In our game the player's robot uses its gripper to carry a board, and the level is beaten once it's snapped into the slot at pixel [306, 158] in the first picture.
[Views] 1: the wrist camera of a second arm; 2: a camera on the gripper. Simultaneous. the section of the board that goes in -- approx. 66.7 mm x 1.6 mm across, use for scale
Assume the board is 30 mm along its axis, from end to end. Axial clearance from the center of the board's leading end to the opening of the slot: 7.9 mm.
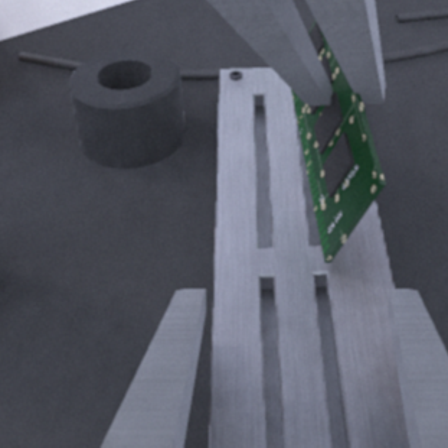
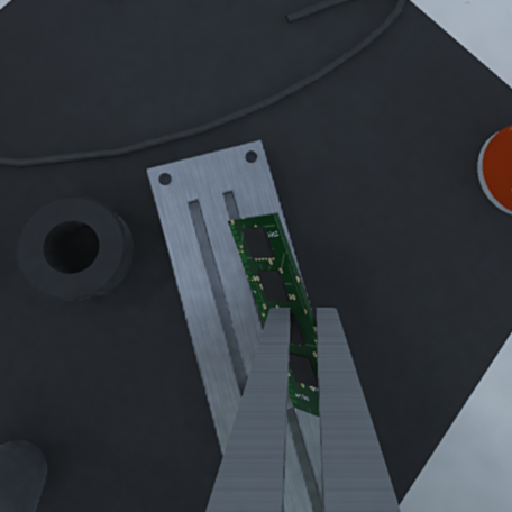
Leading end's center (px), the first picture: (306, 158)
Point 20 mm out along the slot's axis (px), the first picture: (307, 100)
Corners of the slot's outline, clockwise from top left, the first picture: (293, 92), (303, 91), (323, 244), (310, 244)
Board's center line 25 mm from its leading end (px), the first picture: (344, 93)
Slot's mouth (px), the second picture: (254, 284)
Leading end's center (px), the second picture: (262, 314)
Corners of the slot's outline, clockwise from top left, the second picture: (223, 192), (232, 190), (286, 380), (277, 383)
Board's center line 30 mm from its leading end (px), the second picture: (313, 321)
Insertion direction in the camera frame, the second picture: [-0.18, 0.19, 0.97]
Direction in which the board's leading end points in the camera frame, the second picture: [-0.55, 0.13, 0.82]
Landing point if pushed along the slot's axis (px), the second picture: (259, 313)
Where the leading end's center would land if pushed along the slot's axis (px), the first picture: (306, 181)
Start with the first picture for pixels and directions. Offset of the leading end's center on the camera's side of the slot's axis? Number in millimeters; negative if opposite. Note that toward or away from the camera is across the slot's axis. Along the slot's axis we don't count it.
9.8
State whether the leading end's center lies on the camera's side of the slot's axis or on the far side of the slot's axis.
Camera's side
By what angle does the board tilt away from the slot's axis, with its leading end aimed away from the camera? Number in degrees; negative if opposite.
7
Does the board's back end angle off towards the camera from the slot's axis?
Yes
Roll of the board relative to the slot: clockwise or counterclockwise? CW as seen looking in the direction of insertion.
Counterclockwise
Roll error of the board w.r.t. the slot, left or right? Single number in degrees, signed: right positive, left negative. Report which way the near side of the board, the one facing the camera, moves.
6
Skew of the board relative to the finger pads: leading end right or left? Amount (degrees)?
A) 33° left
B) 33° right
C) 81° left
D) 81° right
A
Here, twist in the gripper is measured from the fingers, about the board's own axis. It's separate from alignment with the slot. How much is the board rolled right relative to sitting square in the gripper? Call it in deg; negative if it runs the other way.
23
